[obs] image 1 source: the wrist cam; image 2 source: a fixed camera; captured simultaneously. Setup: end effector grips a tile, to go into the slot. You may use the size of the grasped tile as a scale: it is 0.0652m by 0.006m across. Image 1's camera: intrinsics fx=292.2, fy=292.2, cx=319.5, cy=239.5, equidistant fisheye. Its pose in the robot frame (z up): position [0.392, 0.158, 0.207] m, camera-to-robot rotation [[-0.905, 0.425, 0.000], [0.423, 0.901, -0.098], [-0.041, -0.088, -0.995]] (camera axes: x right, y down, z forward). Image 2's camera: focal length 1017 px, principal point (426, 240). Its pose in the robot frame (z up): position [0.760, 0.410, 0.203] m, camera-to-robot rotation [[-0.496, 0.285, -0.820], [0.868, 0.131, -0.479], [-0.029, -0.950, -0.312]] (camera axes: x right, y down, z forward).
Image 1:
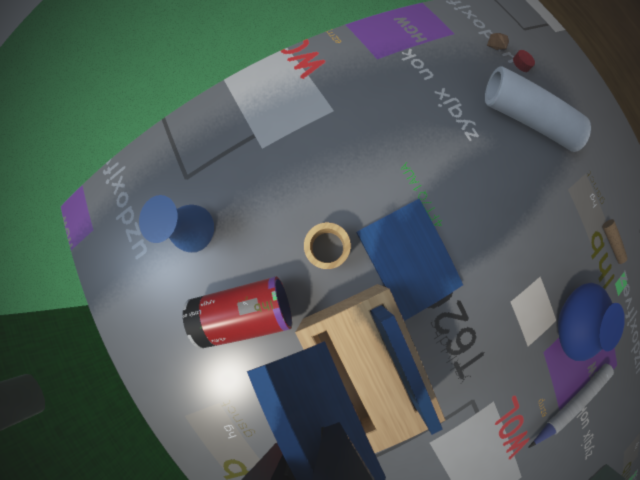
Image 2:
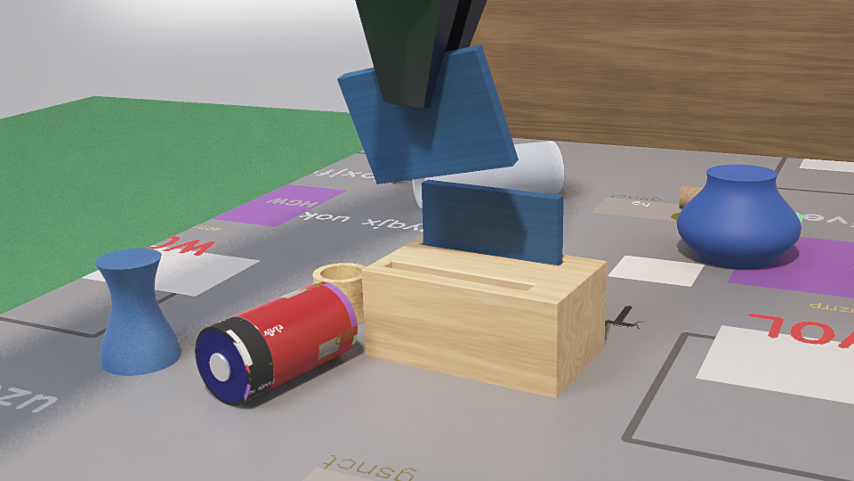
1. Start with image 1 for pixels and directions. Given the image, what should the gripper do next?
Swing the tile's tail end 16° to the right and 9° further from the camera, pivoting on its leading end. Move the tile 5 mm further from the camera. Then push it straight in.
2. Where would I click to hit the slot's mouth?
(346, 387)
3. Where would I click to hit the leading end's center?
(350, 416)
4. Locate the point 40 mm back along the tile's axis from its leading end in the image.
(316, 465)
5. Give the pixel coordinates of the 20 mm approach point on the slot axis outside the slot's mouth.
(348, 403)
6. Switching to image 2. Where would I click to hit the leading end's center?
(445, 172)
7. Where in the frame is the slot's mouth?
(456, 274)
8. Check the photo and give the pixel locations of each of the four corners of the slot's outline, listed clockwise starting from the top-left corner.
(382, 265), (392, 260), (534, 283), (526, 290)
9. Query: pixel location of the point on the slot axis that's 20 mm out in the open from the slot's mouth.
(455, 228)
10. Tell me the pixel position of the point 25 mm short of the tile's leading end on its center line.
(425, 115)
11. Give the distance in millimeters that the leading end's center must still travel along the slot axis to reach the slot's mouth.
42 mm
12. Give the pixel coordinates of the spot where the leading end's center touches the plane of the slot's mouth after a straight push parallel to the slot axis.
(447, 271)
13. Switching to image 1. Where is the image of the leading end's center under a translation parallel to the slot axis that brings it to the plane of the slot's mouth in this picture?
(345, 378)
